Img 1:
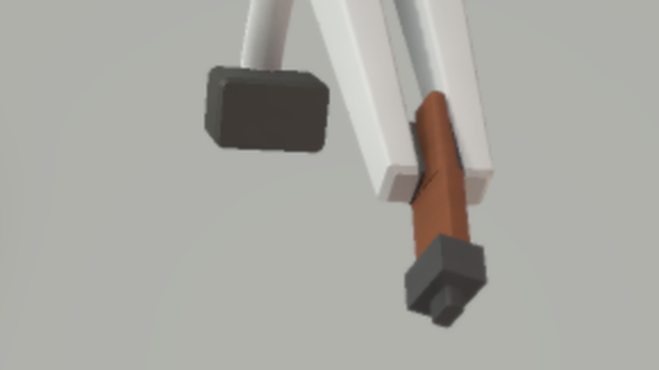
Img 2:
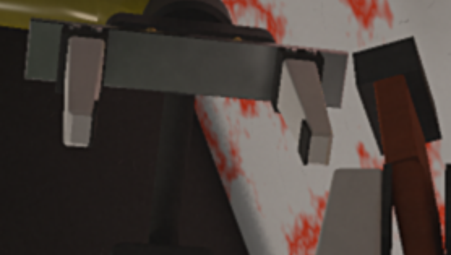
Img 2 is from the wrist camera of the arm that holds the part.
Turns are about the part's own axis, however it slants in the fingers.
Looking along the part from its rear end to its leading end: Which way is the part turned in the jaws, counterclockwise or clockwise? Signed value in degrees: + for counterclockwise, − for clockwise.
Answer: 14.4
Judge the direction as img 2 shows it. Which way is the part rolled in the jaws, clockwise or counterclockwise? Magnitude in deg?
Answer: 14.4° counterclockwise
